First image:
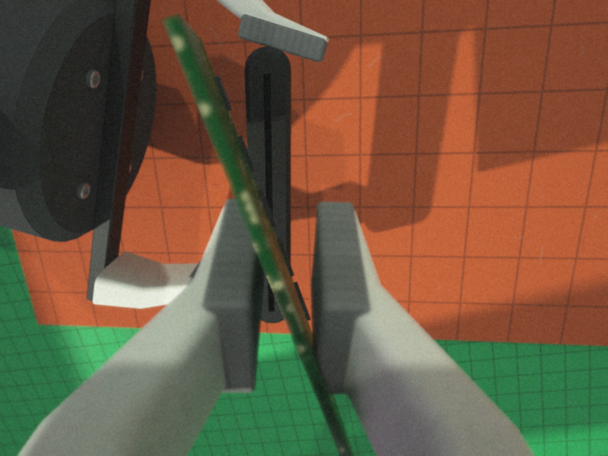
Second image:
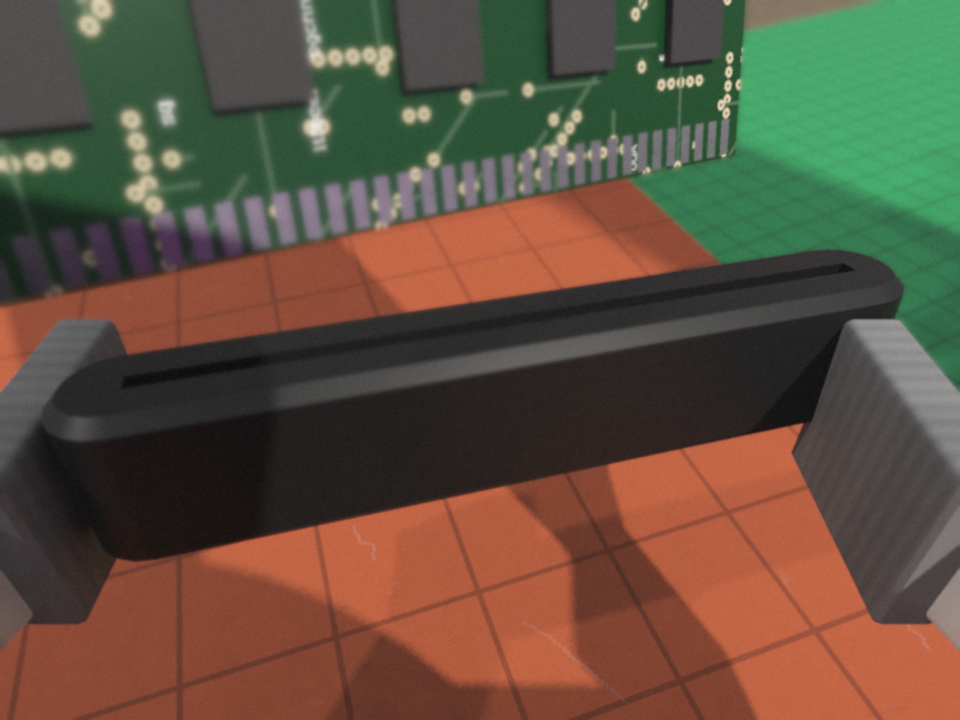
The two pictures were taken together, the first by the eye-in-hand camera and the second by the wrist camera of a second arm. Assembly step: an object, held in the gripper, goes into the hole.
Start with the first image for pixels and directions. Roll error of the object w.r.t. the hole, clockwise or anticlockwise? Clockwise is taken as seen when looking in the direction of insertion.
Anticlockwise

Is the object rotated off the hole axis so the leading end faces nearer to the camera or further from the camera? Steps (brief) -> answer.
Leading end at x=254, y=186
50 mm back along its center line: x=279, y=270
If it were straight, that would be at x=226, y=273
The difference has a component of 13.2 px nearer to the camera
At about 5.43 px/mm, that's 13.2 / 5.43 = 2.4 mm
Its tail end leans asin(2.4 / 50) = 3° that way, so its leading end points further from the camera
So: Further

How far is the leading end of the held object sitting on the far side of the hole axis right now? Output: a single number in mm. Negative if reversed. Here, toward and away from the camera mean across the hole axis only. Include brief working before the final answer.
The first image: leading end at x=254, y=186, hole at x=269, y=205
The second image: leading end at x=429, y=217, hole at x=527, y=318
Let g be the gap along the axis, d the offset away from the first image's camera, and s the offset to the right in the first image
s ≈ -5.4 mm
In the first image it looks -4.2 mm out along the axis: 0.33 g + 0.94 d + 0.06 s = -4.2
In the second image it looks 8.3 mm out along the axis: 0.87 g + 0.04 d + 0.49 s = 8.3
Solving: g = 13.0 mm, d = -8.7 mm
So: -8.7

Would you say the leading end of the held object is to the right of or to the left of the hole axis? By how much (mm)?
Left, 5.4 mm

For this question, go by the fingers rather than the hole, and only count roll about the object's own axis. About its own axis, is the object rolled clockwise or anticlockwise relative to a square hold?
Anticlockwise
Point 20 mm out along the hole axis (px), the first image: x=264, y=230
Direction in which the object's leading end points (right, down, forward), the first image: [-0.18, -0.37, 0.91]
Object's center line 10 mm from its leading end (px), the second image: x=416, y=88
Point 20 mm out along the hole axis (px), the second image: x=529, y=111
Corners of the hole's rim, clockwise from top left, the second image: x=138, y=374, x=834, y=264, x=846, y=272, x=135, y=386
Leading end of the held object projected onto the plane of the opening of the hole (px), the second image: x=439, y=349
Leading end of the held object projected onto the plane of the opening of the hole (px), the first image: x=258, y=174

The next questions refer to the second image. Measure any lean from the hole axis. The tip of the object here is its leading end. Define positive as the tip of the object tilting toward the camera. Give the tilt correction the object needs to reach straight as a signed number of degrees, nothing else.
-9

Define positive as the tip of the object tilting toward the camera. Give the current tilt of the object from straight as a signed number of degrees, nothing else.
9
